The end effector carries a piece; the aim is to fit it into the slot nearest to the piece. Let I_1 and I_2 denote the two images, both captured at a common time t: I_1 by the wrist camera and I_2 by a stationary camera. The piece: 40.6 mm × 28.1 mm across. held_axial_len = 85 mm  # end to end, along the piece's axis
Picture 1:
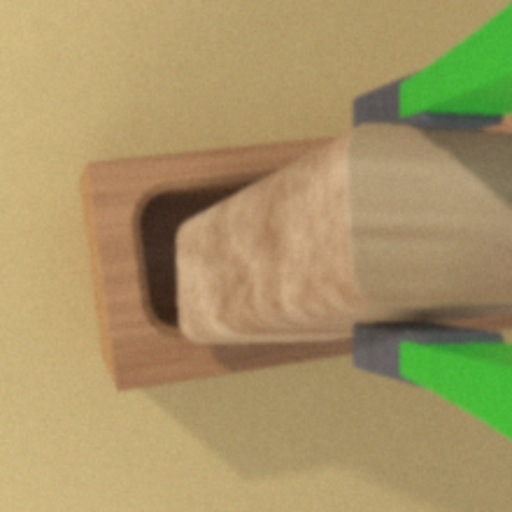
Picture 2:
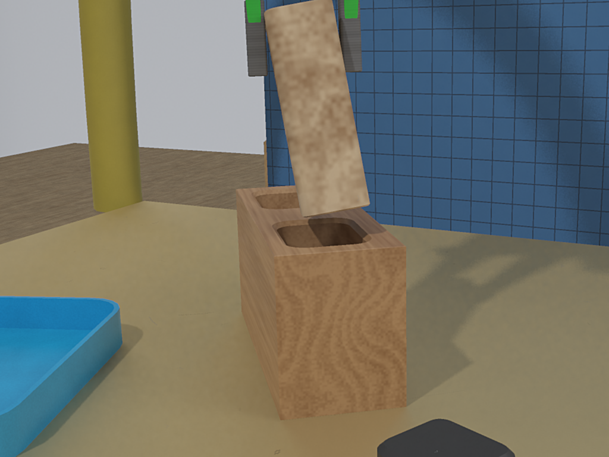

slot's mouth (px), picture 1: [241, 251]
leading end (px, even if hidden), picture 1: [262, 280]
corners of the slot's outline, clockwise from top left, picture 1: [136, 193], [325, 171], [342, 307], [154, 335]
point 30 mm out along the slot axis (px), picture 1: [267, 253]
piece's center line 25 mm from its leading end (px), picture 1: [307, 266]
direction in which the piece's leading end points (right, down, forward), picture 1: [-0.40, 0.14, 0.91]
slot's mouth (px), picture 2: [320, 231]
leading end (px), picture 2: [334, 210]
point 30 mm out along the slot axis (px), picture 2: [318, 162]
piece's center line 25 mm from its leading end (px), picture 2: [323, 152]
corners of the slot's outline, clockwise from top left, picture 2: [274, 222], [346, 217], [371, 241], [290, 247]
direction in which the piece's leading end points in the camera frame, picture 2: [0.19, 0.98, 0.06]
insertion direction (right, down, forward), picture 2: [0.03, 0.97, 0.24]
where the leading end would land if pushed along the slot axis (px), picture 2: [334, 229]
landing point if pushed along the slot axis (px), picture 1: [255, 279]
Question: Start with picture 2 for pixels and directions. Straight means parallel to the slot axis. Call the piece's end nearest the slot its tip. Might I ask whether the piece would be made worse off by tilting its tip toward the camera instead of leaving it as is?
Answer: Yes
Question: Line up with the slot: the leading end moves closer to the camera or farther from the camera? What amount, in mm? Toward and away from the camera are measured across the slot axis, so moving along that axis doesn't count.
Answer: 4 mm closer
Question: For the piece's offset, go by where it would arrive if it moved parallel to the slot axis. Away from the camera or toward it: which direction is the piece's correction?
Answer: Toward the camera.
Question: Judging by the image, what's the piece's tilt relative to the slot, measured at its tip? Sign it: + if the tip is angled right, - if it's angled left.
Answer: 9°
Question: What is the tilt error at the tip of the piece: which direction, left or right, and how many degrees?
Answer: Right, 9°
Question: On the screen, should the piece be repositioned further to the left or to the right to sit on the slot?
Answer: It should be repositioned further to the left.
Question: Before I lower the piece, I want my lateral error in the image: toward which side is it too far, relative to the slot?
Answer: The right.
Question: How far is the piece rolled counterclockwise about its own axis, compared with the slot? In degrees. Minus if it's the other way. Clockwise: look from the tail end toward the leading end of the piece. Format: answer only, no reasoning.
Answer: -7
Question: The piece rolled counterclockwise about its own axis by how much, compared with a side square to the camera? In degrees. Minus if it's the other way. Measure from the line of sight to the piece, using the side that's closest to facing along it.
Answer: 3
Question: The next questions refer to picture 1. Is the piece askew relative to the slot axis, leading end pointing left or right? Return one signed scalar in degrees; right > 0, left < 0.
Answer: -10
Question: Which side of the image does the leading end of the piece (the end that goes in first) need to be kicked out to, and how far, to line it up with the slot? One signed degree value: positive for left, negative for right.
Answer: -10°
